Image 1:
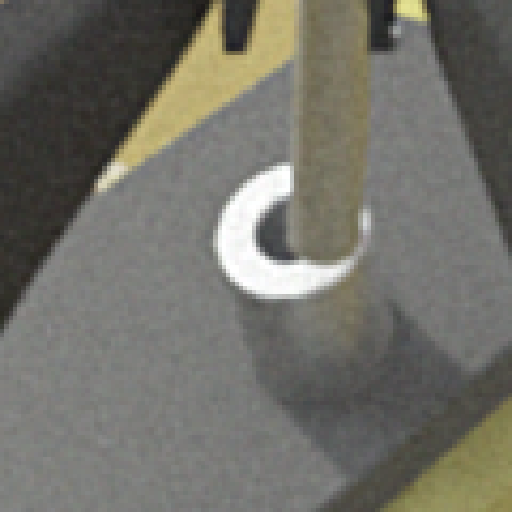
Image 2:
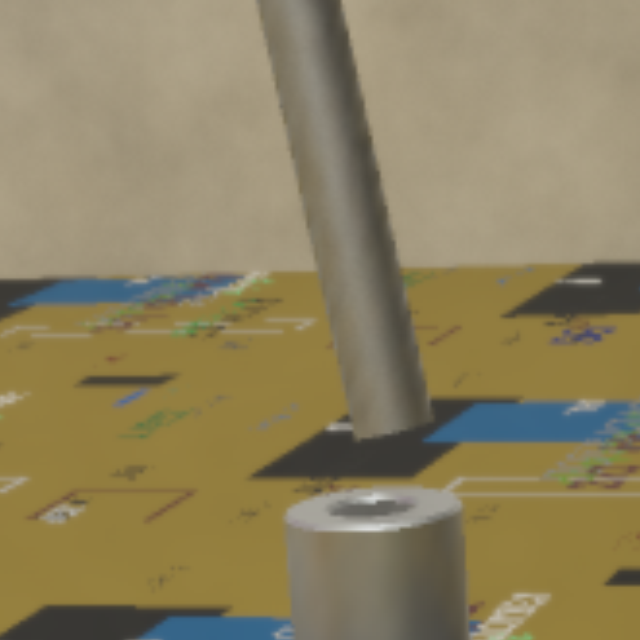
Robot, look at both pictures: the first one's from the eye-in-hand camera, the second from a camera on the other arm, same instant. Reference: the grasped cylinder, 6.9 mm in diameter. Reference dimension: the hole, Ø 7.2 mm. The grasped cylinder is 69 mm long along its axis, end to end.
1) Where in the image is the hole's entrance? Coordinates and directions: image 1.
x=292, y=227

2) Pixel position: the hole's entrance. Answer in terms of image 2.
x=372, y=506

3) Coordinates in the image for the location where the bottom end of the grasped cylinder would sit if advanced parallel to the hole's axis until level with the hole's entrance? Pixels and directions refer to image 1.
x=333, y=269

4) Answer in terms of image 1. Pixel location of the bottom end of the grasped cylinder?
x=325, y=235

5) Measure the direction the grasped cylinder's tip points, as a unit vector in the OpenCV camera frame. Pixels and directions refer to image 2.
[0.24, 0.96, 0.16]

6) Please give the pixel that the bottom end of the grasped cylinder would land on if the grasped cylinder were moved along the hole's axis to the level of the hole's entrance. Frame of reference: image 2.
x=398, y=488

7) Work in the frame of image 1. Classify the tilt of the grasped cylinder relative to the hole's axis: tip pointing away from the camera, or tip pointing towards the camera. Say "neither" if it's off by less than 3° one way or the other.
neither

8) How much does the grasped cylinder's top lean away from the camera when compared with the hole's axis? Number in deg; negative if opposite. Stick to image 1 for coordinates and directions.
1

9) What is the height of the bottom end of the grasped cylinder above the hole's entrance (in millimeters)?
5.1 mm

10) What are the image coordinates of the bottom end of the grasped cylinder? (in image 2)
x=394, y=429

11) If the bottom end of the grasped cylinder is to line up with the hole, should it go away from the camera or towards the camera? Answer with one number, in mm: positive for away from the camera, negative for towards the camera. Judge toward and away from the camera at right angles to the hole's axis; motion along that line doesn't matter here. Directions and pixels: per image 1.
5.8

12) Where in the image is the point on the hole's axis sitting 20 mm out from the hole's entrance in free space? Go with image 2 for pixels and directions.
x=357, y=266

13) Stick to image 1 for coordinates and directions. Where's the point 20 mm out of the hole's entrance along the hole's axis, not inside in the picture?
x=256, y=88

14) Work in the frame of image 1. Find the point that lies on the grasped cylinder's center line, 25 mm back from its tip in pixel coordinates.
x=335, y=33

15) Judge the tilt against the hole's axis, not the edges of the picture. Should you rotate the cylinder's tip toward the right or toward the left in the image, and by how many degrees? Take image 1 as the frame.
Toward the right, 11°

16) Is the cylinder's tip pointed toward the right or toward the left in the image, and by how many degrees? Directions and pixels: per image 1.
Toward the left, 11°

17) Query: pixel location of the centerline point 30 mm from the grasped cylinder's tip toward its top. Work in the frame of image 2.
x=315, y=76
